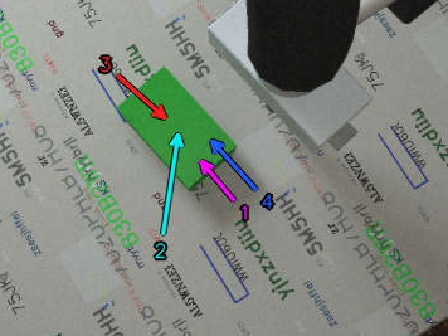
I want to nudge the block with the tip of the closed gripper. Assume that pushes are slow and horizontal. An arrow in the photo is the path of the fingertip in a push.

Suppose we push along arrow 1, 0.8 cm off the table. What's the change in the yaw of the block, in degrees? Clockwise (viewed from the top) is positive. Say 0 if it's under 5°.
0
